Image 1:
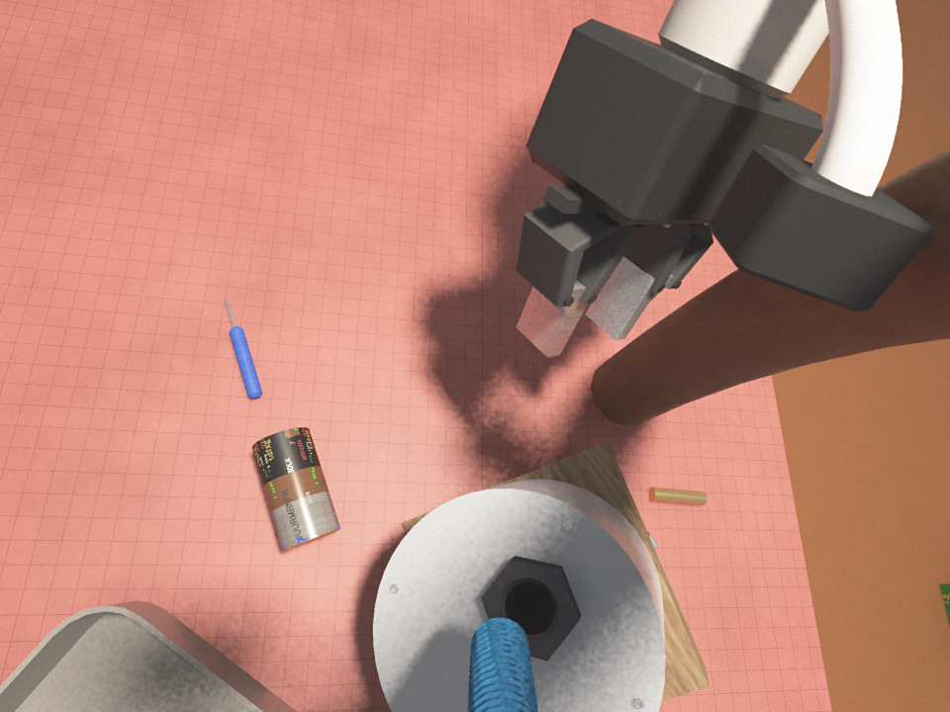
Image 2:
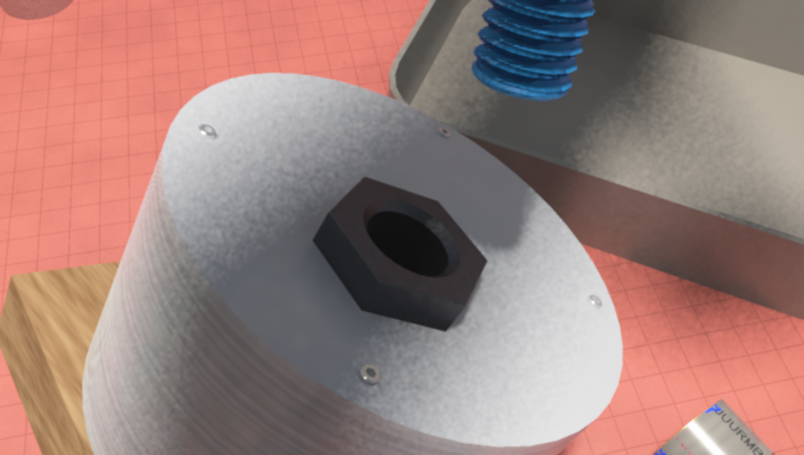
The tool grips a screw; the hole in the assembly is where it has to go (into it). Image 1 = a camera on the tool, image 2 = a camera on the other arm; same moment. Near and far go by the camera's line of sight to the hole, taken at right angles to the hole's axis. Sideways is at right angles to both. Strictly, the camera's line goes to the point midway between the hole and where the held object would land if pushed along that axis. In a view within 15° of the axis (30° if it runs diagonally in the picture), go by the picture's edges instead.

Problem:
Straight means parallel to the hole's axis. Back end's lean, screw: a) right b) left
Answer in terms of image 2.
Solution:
b
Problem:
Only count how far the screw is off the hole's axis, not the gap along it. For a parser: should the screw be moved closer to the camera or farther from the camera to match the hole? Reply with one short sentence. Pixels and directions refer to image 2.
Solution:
It should be moved closer to the camera.
